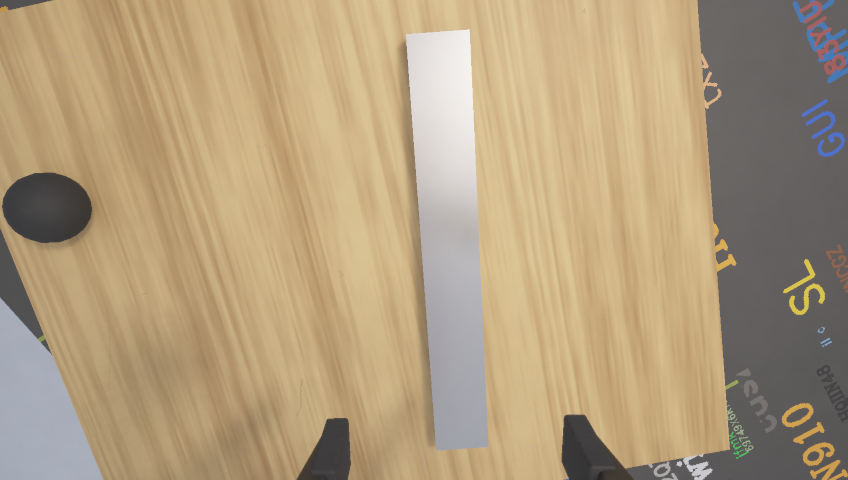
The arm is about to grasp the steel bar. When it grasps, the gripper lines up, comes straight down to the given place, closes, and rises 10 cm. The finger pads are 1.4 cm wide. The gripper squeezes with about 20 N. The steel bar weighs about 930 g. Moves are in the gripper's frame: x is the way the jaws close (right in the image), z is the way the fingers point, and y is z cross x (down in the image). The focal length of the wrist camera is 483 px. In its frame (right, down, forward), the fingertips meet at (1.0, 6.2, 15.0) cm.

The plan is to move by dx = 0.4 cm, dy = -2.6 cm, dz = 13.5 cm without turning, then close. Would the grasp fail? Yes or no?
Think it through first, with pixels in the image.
Open fingertips: (388, 252) and (504, 251)
Their height above the table: 1.1 cm
Way in: clear.
The fingers overlap it by 0.4 cm from their tips.
Width at the pads: 3.2 cm
Once gripped, the pads press on it head-on.
Weight: about 930 g
Center of mass: (450, 257), 0.5 cm horizontally from the middle of where it's gripped
The pads can hold that.
Answer: No

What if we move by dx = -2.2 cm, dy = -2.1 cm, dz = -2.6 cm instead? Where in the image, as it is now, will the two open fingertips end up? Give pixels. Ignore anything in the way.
(240, 434) and (506, 430)

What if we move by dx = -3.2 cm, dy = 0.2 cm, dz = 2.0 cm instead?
(266, 411) and (453, 409)
